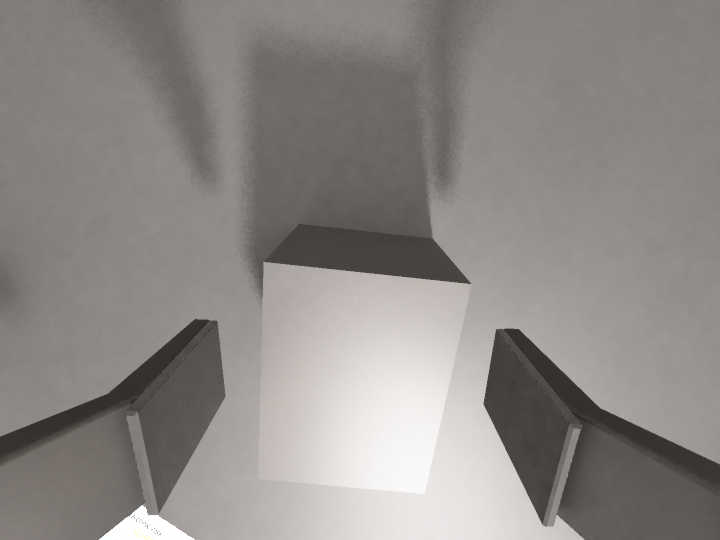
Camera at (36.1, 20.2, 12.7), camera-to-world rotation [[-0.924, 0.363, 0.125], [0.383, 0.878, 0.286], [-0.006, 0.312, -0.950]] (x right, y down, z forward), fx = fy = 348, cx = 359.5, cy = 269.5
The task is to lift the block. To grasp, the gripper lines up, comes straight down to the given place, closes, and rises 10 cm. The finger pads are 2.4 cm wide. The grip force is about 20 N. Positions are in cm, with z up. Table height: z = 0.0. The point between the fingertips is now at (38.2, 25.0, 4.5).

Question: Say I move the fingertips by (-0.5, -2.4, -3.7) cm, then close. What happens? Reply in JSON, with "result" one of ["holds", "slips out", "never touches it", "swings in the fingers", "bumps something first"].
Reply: {"result": "holds"}

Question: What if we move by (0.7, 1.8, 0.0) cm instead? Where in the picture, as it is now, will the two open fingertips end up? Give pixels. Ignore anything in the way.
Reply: (232, 416) and (483, 424)

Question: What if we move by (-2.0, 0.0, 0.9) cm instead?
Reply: (279, 353) and (581, 362)
